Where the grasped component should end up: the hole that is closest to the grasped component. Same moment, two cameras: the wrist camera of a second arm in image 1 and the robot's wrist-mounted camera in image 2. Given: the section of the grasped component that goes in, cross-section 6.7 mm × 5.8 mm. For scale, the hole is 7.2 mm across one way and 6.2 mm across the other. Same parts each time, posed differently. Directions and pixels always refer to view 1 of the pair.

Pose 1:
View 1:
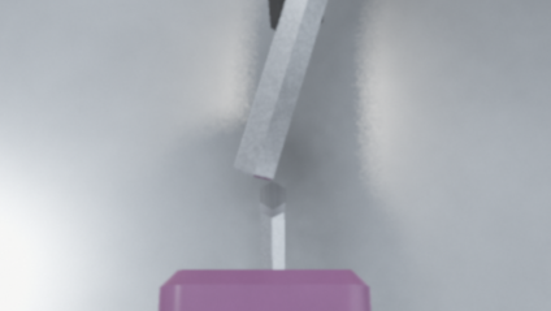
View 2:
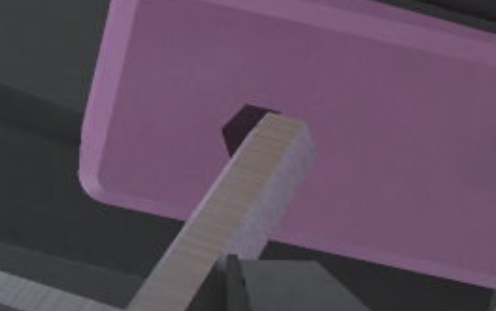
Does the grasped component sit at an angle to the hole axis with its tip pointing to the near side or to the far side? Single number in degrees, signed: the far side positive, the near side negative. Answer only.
20

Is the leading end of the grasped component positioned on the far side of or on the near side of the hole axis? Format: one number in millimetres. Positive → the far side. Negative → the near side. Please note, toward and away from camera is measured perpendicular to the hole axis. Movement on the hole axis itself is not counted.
0.1

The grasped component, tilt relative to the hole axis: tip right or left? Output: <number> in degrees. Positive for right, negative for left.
-17

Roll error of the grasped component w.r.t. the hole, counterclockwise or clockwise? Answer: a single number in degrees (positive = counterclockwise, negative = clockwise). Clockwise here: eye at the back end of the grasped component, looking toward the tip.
6

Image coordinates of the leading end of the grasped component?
x=252, y=174

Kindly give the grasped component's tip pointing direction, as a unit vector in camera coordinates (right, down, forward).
[-0.30, 0.95, -0.09]

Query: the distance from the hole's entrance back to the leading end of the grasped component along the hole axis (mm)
15.3 mm

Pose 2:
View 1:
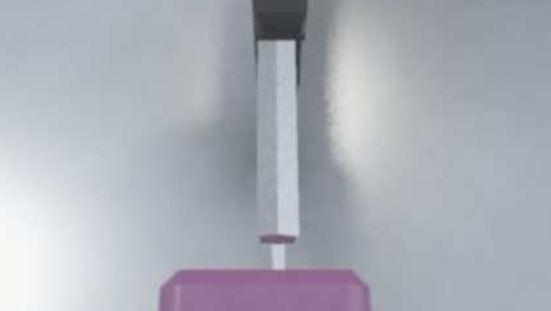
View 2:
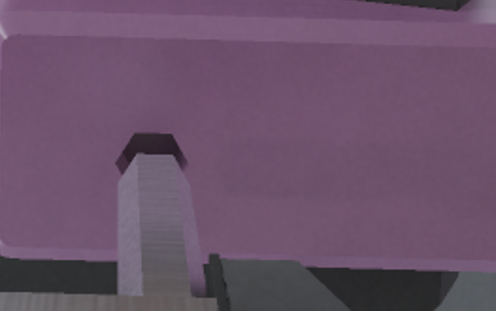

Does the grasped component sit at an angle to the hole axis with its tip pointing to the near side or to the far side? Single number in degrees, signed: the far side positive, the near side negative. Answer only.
0

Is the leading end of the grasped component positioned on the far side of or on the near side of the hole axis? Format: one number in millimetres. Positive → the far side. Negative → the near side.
0.0

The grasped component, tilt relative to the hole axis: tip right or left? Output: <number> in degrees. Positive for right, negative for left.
0

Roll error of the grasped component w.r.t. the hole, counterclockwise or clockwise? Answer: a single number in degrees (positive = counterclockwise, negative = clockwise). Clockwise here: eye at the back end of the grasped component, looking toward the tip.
0

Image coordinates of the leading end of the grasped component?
x=277, y=241

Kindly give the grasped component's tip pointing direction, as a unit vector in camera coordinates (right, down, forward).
[0.00, 0.90, -0.43]

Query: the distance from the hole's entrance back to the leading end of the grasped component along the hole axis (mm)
5.8 mm
